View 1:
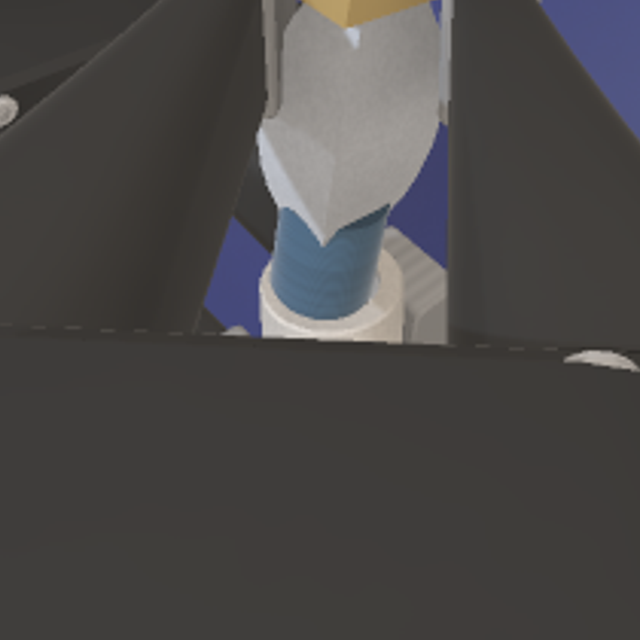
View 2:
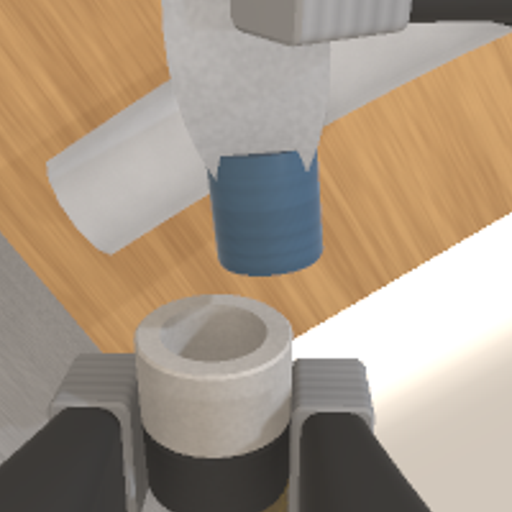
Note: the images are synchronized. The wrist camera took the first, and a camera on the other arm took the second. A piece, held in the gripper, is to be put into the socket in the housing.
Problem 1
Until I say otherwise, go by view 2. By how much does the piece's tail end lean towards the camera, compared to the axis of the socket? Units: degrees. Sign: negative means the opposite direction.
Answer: -7.2

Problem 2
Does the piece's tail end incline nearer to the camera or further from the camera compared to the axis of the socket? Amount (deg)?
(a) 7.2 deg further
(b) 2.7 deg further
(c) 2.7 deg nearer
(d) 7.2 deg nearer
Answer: a

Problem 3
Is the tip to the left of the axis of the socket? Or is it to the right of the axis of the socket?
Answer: right

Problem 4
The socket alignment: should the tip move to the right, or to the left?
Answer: left

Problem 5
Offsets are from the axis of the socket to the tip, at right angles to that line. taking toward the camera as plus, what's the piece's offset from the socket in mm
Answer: -5 mm

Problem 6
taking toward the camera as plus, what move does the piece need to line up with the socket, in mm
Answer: +5 mm
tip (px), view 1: (321, 283)
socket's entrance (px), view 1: (332, 280)
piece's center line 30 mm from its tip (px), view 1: (357, 79)
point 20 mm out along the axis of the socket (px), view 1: (329, 156)
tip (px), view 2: (270, 257)
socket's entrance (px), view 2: (213, 331)
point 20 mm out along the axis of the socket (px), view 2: (208, 176)
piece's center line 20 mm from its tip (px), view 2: (255, 88)
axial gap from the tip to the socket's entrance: 7 mm
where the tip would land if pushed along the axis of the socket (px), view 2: (270, 309)
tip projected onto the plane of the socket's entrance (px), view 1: (322, 328)
